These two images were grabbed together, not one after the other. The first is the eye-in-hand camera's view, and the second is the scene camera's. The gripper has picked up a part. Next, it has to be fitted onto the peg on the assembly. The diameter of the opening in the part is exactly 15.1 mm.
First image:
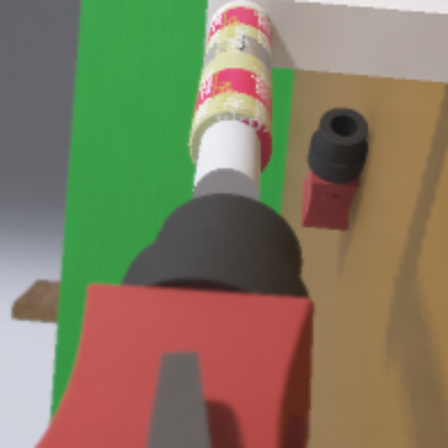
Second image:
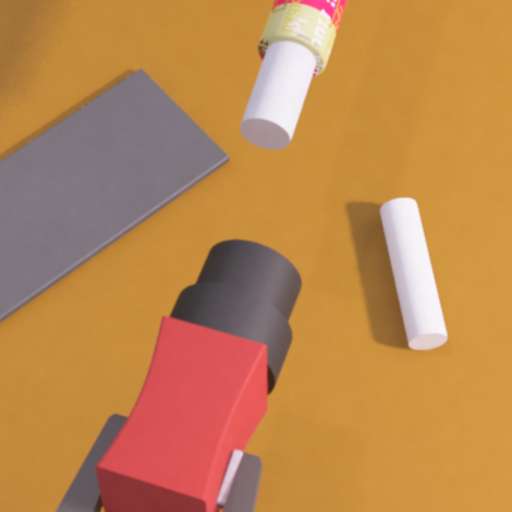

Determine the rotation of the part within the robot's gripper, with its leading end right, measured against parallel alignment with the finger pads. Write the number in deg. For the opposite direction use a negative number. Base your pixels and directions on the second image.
0
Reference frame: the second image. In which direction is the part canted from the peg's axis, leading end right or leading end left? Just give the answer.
right
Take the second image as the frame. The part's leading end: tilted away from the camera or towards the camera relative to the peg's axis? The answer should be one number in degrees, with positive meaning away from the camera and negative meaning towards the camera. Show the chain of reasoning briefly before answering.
If it were straight, the part would be seen about 62° from end-on
It's seen about 58° from end-on
Its rear end leans 62 - 58 = 4° towards the camera, so its leading end points away from the camera
=> 4
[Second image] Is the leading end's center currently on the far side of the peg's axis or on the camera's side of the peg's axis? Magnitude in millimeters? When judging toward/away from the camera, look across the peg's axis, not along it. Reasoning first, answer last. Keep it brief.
The second image: leading end at (254, 270), peg at (265, 134)
The first image: leading end at (228, 257), peg at (225, 198)
Let g be the gap along the axis, d the offset away from the second image's camera, and s the offset to the right in the second image
s ≈ 9.3 mm
In the second image it looks 35.6 mm out along the axis: 0.84 g + 0.54 d - 0.01 s = 35.6
In the first image it looks 1.4 mm across the axis (right is positive): 0.99 d + 0.12 s = 1.4
Solving: g = 42.3 mm, d = 0.3 mm
=> far side, 0.3 mm
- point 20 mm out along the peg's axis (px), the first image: (222, 241)
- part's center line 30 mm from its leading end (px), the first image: (202, 359)
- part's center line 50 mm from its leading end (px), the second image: (191, 424)
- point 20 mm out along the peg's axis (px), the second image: (245, 191)
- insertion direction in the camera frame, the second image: [0.30, -0.83, 0.47]
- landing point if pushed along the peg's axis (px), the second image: (296, 145)
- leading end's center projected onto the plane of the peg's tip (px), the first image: (235, 161)
